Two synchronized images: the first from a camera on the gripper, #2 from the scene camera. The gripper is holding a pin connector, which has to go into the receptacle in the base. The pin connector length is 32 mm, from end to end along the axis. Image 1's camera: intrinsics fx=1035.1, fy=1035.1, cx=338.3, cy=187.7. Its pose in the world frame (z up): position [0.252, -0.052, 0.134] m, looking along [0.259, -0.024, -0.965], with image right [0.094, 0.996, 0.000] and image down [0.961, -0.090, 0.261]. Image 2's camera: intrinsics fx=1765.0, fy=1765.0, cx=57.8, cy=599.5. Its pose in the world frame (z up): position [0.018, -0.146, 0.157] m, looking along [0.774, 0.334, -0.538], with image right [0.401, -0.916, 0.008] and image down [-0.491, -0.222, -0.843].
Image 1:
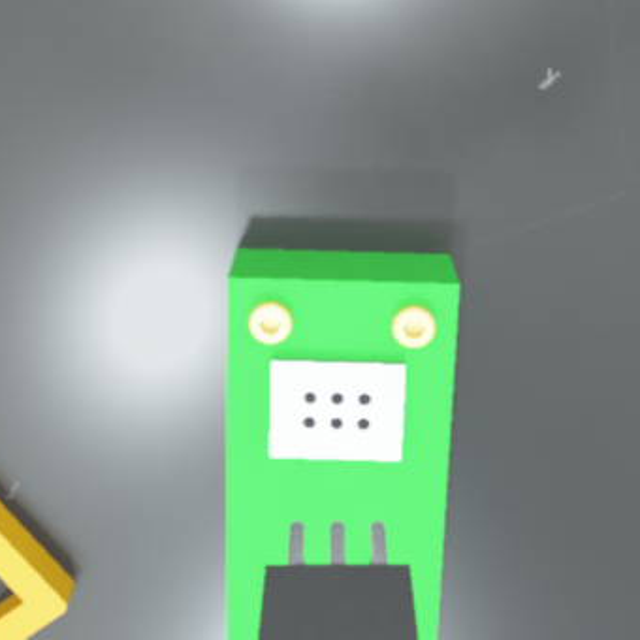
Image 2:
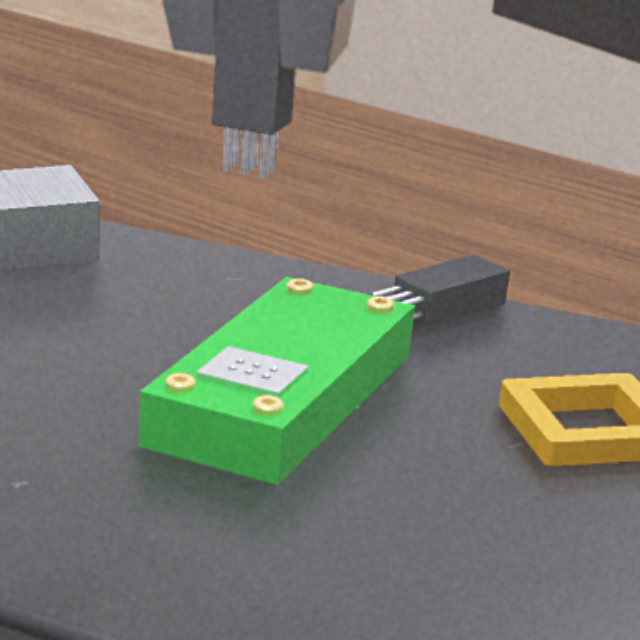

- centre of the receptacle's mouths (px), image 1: [336, 411]
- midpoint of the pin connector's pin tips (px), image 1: [337, 544]
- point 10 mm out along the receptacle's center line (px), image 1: [336, 451]
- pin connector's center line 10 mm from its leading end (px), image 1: [337, 620]
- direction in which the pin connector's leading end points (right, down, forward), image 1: [0.00, -0.26, 0.96]
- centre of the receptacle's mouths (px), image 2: [252, 368]
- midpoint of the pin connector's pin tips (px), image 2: [248, 170]
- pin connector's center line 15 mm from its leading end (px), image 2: [254, 84]
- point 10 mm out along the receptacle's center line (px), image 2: [256, 320]
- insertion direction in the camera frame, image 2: [-0.01, 0.84, 0.54]
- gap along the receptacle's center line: 41.2 mm
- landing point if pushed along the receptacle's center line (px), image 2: [234, 385]
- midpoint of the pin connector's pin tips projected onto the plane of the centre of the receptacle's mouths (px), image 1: [337, 351]
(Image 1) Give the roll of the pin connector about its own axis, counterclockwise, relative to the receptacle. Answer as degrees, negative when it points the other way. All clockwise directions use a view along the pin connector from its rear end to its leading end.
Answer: 2
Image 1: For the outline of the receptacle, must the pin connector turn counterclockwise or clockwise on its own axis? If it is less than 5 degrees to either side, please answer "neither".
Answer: neither
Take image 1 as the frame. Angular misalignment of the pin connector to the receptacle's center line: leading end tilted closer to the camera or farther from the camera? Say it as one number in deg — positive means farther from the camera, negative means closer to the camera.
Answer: 0
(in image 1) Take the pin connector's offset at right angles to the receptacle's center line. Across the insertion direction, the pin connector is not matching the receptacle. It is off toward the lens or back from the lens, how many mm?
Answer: Toward the lens, 8.4 mm.
